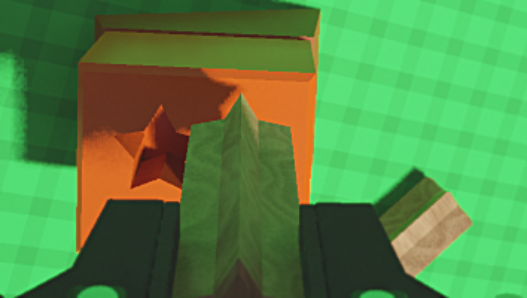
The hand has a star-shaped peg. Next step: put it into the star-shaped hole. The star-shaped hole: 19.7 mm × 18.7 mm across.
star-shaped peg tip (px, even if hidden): [240, 138]
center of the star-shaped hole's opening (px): [159, 152]
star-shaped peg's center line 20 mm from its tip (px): [239, 194]
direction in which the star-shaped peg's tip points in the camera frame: [0.00, -0.23, 0.97]
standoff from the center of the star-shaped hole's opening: 14.1 mm
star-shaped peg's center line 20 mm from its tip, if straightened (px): [235, 182]
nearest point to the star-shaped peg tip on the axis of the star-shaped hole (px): [149, 180]
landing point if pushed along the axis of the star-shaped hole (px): [243, 113]
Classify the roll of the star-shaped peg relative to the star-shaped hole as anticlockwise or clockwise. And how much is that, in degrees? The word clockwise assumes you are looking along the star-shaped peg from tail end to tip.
1.1° anticlockwise
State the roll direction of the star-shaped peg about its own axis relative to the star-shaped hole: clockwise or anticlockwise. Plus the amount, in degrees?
1.1° anticlockwise
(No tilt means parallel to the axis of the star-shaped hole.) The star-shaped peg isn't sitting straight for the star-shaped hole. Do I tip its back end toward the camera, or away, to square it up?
Toward
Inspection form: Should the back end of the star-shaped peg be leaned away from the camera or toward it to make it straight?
The back end should be leaned 5.8° toward the camera.
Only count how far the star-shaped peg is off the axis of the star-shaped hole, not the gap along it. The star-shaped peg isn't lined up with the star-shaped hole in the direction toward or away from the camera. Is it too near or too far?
Too near
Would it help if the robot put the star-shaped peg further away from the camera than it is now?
Yes
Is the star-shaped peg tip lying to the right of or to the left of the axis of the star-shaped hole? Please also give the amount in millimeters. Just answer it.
14.9 mm right
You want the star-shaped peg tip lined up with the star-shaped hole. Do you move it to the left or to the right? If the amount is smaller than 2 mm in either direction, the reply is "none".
left
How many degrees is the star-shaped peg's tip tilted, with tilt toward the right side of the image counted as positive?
-3.5°
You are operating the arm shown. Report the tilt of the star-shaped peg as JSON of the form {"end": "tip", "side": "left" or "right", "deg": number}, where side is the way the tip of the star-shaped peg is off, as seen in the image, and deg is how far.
{"end": "tip", "side": "left", "deg": 3.5}
